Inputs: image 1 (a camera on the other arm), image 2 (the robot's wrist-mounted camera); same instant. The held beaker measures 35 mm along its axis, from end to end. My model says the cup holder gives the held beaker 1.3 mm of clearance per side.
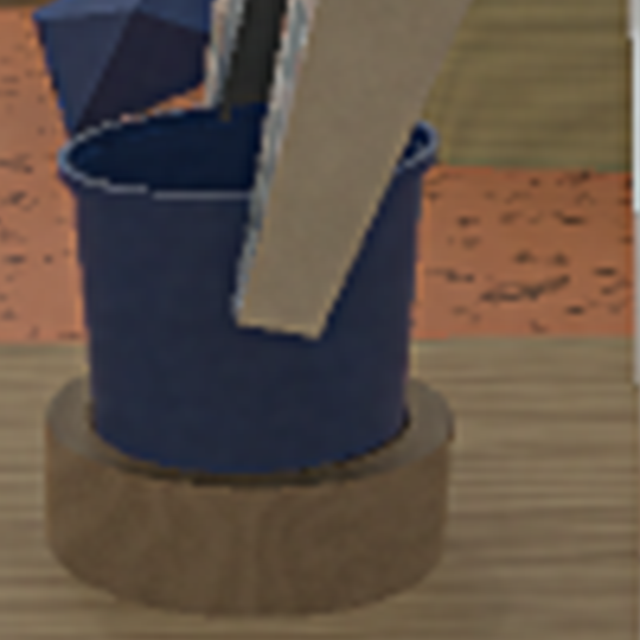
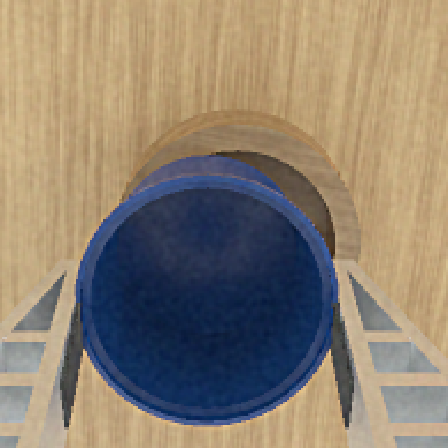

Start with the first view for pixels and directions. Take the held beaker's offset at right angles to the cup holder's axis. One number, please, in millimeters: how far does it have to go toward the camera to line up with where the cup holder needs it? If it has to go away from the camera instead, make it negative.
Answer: -6.1 mm
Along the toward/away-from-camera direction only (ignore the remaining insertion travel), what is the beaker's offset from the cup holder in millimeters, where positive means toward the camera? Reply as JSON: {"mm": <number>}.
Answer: {"mm": 6.1}
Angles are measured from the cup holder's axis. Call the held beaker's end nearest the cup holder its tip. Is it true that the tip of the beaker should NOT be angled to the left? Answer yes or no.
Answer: no
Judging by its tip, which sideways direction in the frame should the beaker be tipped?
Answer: Left
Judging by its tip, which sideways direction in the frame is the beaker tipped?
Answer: Right
